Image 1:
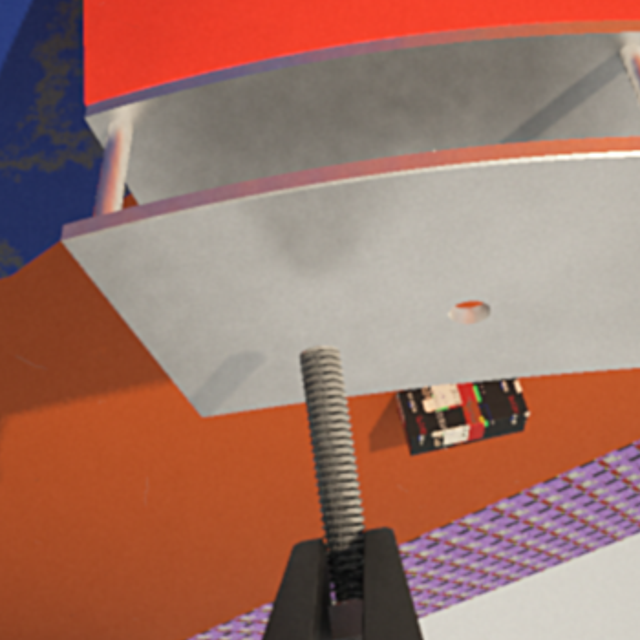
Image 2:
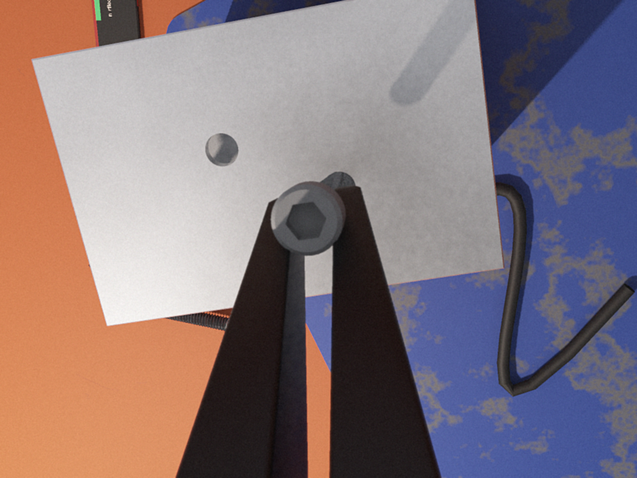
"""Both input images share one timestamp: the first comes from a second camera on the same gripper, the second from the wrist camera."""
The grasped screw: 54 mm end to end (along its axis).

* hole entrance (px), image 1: (470,312)
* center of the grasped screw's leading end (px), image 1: (319,353)
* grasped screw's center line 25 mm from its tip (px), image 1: (337,479)
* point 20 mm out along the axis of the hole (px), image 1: (482,397)
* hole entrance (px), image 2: (221,149)
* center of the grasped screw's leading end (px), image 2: (340,187)
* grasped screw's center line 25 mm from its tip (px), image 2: (327,200)
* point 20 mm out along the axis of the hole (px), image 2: (206,165)
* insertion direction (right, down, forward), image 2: [0.05, -0.30, 0.95]
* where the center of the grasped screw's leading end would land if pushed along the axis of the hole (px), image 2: (341,176)
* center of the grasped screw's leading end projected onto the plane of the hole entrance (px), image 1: (317,299)
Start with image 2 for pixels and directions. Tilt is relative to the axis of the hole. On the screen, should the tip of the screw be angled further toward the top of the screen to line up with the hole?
Yes
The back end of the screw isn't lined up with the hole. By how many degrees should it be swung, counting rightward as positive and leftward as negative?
+5°
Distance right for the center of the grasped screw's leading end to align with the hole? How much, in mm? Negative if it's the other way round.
-31
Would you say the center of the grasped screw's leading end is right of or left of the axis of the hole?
right
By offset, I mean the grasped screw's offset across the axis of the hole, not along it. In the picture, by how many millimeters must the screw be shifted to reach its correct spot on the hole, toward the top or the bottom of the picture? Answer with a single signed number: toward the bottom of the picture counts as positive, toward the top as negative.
-7 mm
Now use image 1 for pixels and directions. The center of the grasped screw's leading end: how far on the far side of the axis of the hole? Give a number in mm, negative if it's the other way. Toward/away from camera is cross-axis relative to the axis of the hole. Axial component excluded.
-10
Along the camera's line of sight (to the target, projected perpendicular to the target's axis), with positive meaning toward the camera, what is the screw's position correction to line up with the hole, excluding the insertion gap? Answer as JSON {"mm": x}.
{"mm": -10}
